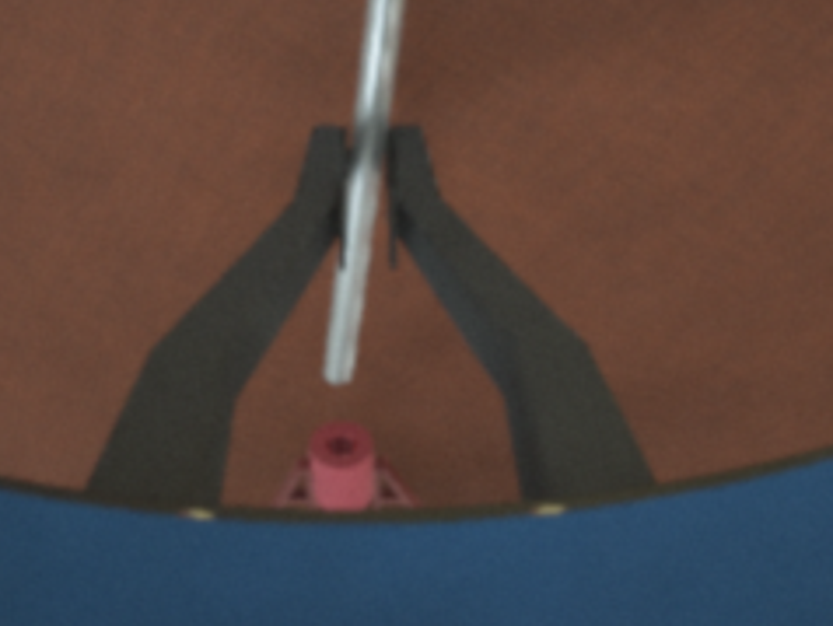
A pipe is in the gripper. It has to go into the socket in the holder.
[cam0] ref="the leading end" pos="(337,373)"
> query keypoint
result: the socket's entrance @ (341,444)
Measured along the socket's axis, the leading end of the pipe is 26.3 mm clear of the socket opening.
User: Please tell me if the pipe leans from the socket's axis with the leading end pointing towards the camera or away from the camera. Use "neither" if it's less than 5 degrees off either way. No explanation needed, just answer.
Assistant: neither
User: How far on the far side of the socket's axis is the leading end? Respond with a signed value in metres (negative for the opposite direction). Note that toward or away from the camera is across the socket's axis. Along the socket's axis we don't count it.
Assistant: 0.0036
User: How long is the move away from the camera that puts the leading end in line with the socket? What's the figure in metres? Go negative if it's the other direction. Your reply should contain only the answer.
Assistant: -0.0036
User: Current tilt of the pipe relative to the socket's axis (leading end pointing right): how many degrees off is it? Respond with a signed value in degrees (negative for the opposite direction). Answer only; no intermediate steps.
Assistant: -7
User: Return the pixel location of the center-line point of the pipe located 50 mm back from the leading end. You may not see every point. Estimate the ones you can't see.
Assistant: (358,221)
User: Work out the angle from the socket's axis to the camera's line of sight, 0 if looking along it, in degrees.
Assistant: 37 degrees
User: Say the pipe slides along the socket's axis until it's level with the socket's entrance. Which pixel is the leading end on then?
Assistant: (340,434)
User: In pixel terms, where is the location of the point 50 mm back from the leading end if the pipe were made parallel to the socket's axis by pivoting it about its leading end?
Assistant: (330,219)
